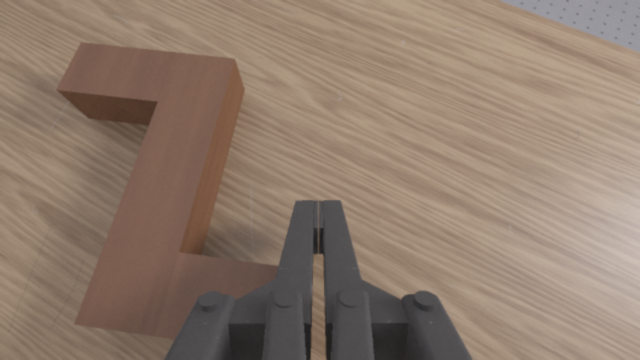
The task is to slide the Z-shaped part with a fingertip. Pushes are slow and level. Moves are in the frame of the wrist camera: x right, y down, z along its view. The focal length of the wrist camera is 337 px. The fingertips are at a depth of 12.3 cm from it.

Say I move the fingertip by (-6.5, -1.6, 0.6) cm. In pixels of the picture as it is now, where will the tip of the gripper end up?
(148, 169)

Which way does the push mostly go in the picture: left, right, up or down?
left

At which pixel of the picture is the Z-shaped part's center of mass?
(178, 180)

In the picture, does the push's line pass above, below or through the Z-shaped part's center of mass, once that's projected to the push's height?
Through it

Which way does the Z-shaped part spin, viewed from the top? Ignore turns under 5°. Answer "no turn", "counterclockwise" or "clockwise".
no turn

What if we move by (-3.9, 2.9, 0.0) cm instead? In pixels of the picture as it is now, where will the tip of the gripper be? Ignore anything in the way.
(212, 291)

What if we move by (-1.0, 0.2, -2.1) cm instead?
(286, 226)

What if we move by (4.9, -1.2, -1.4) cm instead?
(469, 179)
